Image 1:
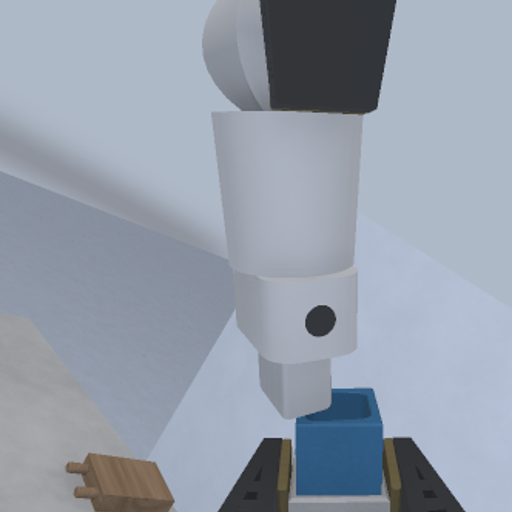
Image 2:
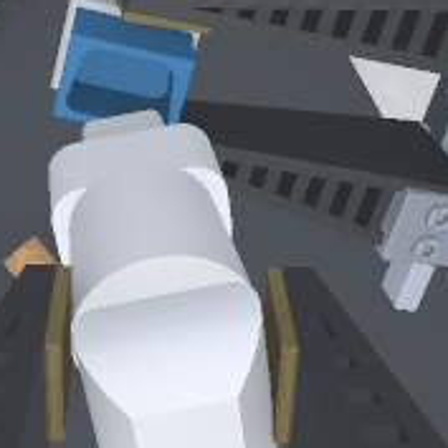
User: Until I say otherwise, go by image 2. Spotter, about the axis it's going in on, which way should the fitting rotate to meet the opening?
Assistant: Clockwise
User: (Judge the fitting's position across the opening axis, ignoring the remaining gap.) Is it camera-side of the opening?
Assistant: No.
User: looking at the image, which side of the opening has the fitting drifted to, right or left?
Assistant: right
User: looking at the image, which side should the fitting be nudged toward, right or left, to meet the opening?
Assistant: left
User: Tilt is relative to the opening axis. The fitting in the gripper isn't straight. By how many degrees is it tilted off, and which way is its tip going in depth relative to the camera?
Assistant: 2°, tip toward the camera
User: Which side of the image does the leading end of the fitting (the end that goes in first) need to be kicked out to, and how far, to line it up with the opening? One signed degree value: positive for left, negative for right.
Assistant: -8°
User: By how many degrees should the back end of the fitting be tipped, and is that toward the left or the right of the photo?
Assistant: 8°, toward the left.
